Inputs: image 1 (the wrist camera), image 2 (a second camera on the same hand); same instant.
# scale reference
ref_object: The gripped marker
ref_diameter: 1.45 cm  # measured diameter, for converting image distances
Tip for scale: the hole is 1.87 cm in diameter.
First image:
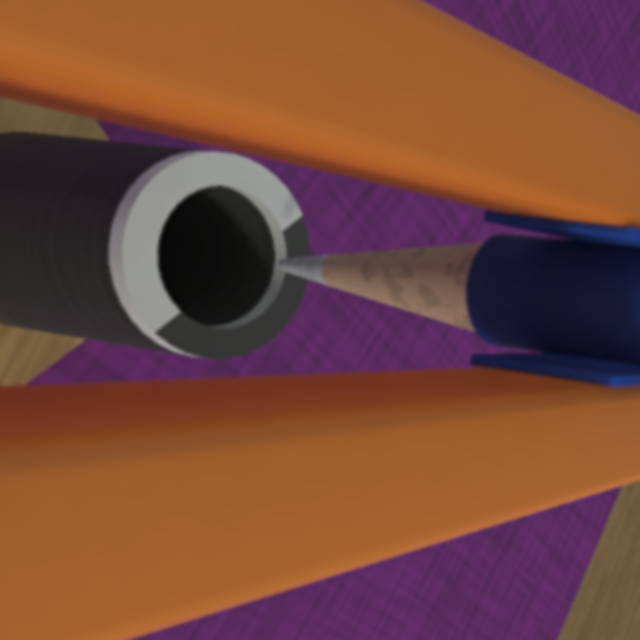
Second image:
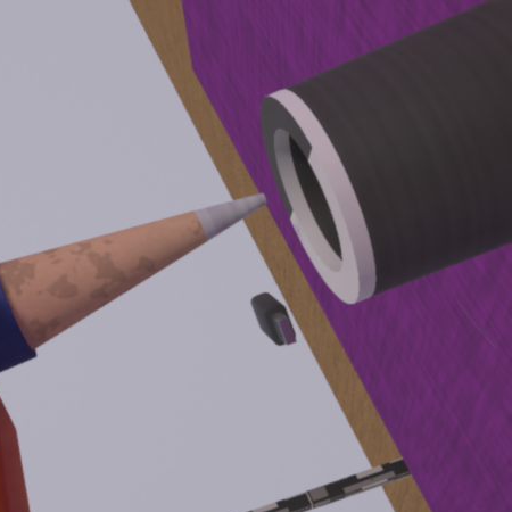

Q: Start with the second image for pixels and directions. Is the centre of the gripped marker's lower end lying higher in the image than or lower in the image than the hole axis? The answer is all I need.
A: higher
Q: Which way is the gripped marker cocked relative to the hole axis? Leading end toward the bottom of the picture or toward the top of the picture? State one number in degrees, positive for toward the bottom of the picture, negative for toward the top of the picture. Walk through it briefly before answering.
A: Leading end at (264, 198)
30 mm back along its center line: (45, 293)
If it were straight, that would be at (43, 289)
The difference has a component of 4.8 px toward the bottom of the picture
At about 7.58 px/mm, that's 4.8 / 7.58 = 0.6 mm
Its rear end leans asin(0.6 / 30) = 1° that way, so its leading end points toward the top of the picture
Answer: -1
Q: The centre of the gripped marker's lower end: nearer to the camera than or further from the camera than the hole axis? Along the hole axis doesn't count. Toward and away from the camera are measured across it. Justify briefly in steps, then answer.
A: The second image: leading end at (264, 198), hole at (306, 200)
The first image: leading end at (282, 264), hole at (226, 257)
Let g be the gap along the axis, d the offset away from the second image's camera, and s the offset downward in the second image
s ≈ -2.3 mm
In the second image it looks 4.4 mm out along the axis: 0.98 g + 0.21 d = 4.4
In the first image it looks 6.2 mm out along the axis: 0.67 g + 0.66 d - 0.33 s = 6.2
Solving: g = 3.5 mm, d = 4.7 mm
Answer: further
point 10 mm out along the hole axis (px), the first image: (290, 266)
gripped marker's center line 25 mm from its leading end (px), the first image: (440, 283)
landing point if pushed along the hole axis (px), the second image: (292, 186)
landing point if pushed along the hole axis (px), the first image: (260, 261)
